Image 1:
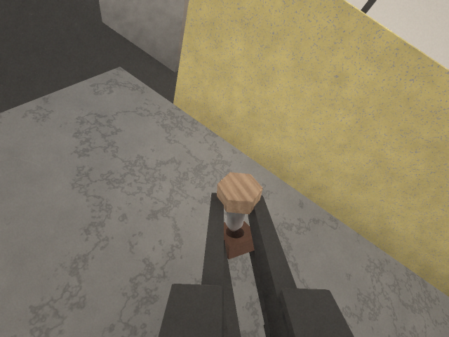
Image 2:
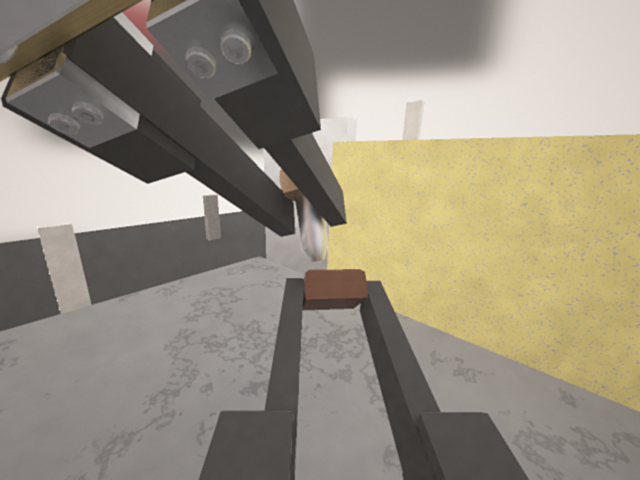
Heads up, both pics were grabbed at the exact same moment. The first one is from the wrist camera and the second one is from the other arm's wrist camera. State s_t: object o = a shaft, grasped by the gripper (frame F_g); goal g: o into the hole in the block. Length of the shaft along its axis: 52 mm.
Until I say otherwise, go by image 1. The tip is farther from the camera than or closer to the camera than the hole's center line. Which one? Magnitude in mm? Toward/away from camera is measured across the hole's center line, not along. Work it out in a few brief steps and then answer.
Image 1: tip at [233, 227], hole at [234, 231]
Image 2: tip at [317, 261], hole at [325, 275]
Let g be the gap along the axis, d the offset away from image 1's camera, and s the offset to the right in image 1
s ≈ -1.8 mm
In image 1 it looks 3.2 mm out along the axis: 0.8 g + 0.6 d = 3.2
In image 2 it looks 8.2 mm out along the axis: 0.96 g - 0.26 d + 0.12 s = 8.2
Solving: g = 7.5 mm, d = -4.7 mm
Answer: Closer, 4.7 mm

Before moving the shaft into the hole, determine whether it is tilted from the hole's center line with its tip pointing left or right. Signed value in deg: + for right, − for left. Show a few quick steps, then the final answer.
Tip at [233, 227]
50 mm back along its center line: [239, 187]
If it were straight, that would be at [237, 175]
The difference has a component of 3.0 px right
At about 1.32 px/mm, that's 3.0 / 1.32 = 2.3 mm
Its rear end leans asin(2.3 / 50) = 3° that way, so its tip points left
Answer: -3

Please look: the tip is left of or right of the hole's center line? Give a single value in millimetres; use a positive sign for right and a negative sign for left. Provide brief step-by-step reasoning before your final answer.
Tip at [233, 227], hole at [234, 231]
Gap along the axis ≈ 7.5 mm
Pushed straight in, it lands at [232, 234]
Its miss has a component of 1.9 px left
Scale that way ≈ 1.1 px/mm
Offset = 1.9 / 1.1 = 1.7 mm
Answer: -1.7

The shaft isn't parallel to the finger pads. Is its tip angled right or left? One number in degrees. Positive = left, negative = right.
0

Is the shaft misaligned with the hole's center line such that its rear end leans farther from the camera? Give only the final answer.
No

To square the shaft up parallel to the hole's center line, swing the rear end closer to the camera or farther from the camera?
Farther
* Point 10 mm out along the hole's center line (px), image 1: [235, 222]
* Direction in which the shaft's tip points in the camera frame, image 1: [-0.06, 0.78, 0.63]
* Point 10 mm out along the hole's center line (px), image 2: [323, 258]
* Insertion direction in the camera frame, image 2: [0.06, 0.91, -0.41]
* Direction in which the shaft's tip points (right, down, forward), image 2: [0.16, 0.98, -0.08]
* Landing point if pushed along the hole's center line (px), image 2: [318, 273]
